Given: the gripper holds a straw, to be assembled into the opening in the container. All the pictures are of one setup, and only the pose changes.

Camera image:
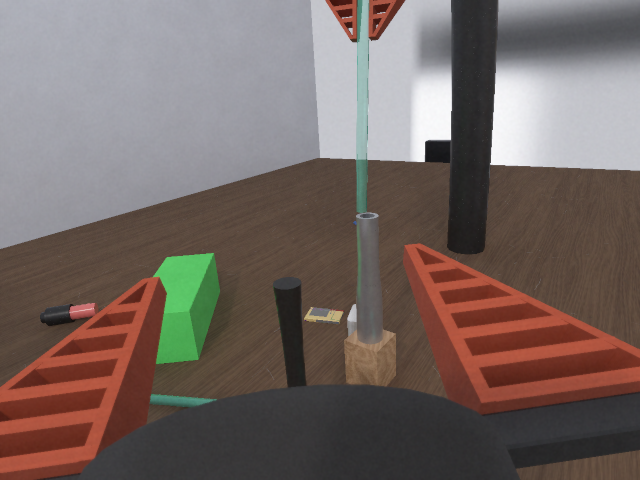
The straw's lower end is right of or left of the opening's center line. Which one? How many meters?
Left, 0.0037 m
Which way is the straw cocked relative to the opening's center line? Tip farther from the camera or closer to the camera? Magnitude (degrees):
Farther, 1 deg
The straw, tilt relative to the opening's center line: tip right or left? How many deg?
Left, 2 deg
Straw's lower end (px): (361, 211)
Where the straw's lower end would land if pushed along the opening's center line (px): (361, 215)
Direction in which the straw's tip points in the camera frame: [0.03, 0.93, 0.36]

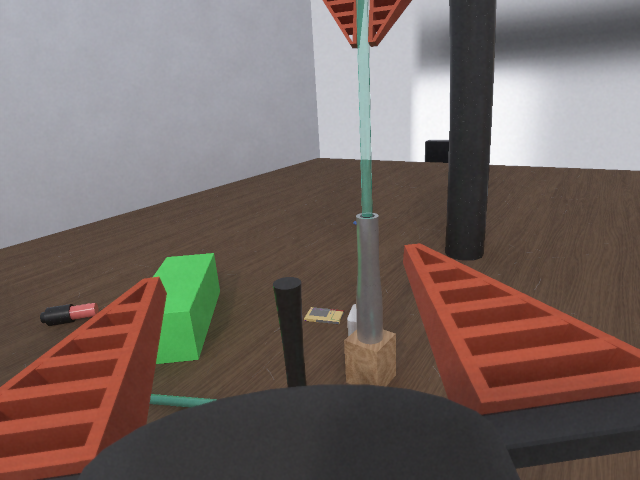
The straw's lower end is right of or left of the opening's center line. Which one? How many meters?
0.0000 m
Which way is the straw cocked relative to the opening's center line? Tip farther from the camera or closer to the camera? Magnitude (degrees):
0 deg
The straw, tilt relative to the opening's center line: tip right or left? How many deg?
0 deg
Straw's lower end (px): (367, 215)
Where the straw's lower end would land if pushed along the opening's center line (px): (367, 215)
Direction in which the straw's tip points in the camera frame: [0.06, 0.94, 0.34]

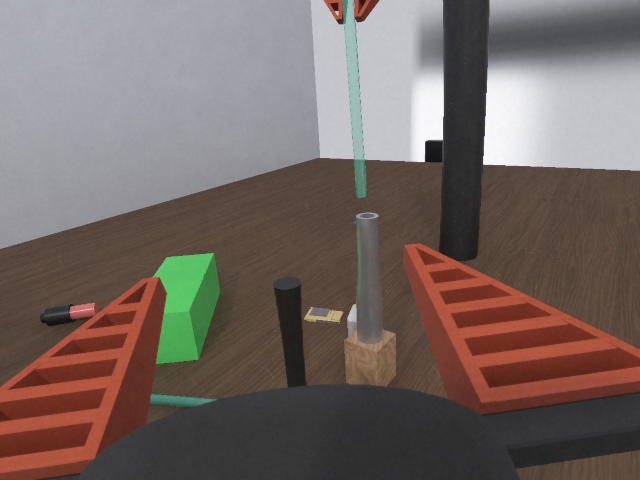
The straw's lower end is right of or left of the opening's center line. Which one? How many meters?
Left, 0.0033 m
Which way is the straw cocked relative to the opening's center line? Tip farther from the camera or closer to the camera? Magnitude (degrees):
Closer, 1 deg
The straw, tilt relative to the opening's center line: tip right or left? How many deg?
Right, 2 deg
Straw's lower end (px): (361, 196)
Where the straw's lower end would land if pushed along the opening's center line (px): (362, 216)
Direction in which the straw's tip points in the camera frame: [0.10, 0.94, 0.31]

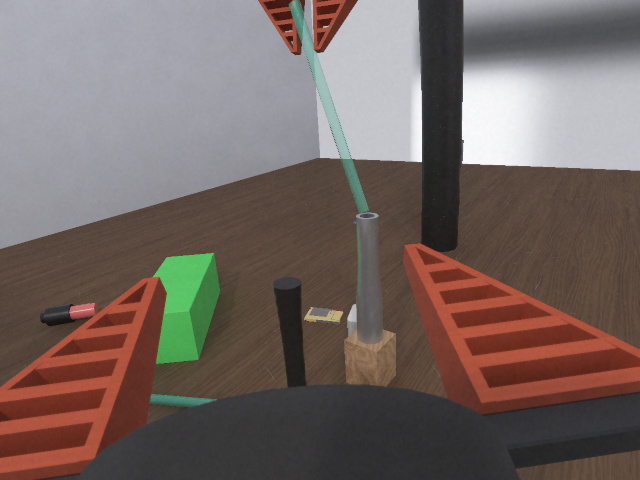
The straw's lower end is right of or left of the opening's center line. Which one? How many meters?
Left, 0.0022 m
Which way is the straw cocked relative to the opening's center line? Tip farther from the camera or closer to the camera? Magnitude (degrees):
Closer, 5 deg
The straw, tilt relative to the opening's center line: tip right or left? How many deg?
Right, 17 deg
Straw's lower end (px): (363, 211)
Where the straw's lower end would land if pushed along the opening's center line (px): (364, 216)
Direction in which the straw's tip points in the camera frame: [0.34, 0.92, 0.22]

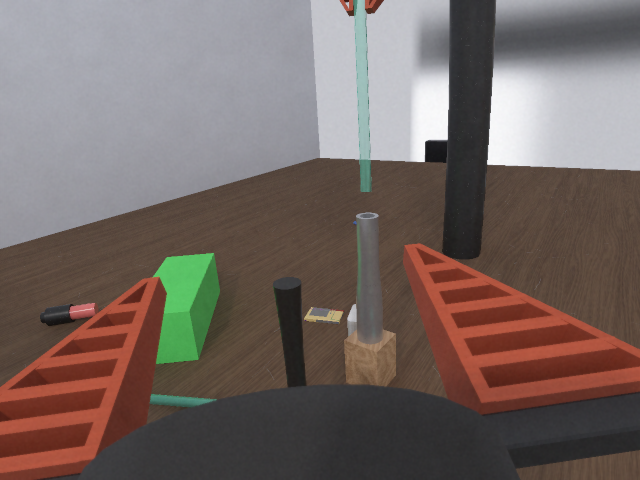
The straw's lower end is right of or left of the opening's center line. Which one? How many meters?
Left, 0.0003 m
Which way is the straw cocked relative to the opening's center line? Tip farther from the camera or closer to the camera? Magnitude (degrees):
Closer, 2 deg
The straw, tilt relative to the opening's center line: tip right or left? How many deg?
Right, 1 deg
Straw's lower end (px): (366, 191)
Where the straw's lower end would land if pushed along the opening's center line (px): (366, 217)
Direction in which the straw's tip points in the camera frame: [0.07, 0.95, 0.30]

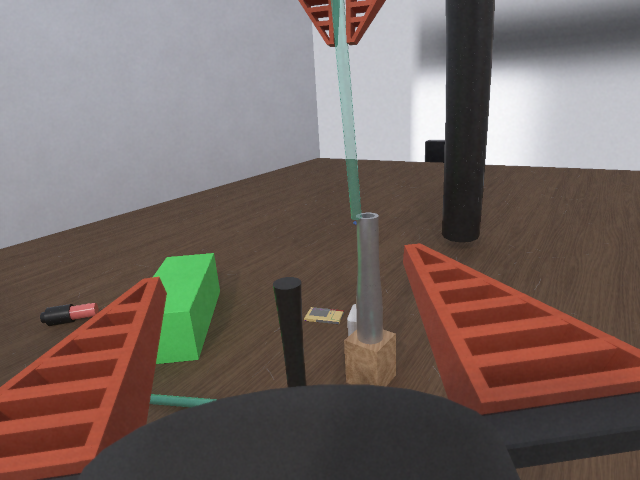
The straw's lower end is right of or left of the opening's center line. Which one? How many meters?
Left, 0.0071 m
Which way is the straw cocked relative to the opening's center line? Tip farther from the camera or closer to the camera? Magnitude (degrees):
Farther, 11 deg
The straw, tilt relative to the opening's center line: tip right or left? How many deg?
Right, 3 deg
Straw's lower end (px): (356, 217)
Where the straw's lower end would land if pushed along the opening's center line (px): (356, 218)
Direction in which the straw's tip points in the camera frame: [0.12, 0.85, 0.51]

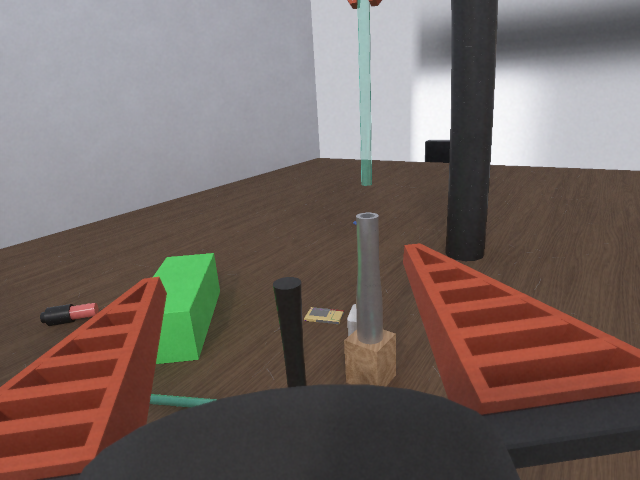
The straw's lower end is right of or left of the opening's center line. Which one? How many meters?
Right, 0.0001 m
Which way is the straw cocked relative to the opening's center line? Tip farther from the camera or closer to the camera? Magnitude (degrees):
0 deg
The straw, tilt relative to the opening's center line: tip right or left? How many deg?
0 deg
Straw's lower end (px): (366, 184)
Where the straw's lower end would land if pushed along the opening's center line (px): (367, 215)
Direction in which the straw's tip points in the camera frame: [0.06, 0.94, 0.34]

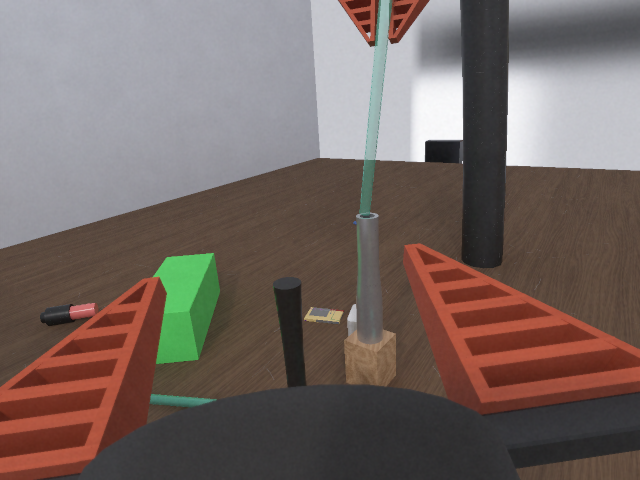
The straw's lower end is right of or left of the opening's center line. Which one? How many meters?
Left, 0.0017 m
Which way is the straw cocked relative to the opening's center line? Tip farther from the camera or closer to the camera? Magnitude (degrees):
Farther, 10 deg
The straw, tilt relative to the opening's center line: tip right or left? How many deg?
Left, 6 deg
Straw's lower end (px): (364, 213)
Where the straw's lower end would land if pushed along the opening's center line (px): (364, 215)
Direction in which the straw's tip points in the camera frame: [-0.03, 0.86, 0.50]
